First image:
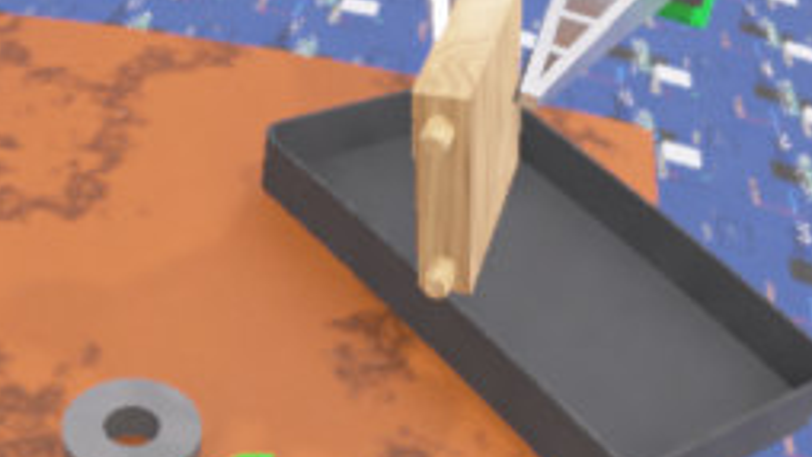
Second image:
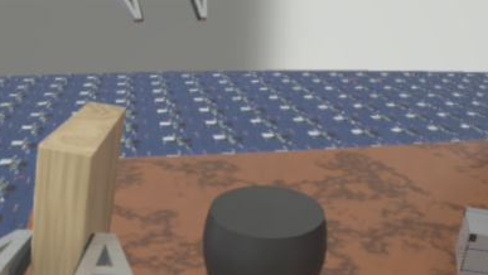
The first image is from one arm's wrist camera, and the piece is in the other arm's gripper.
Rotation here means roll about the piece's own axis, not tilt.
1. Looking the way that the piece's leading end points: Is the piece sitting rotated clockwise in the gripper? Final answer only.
Yes
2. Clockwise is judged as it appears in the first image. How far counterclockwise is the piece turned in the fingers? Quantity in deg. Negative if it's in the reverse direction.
9
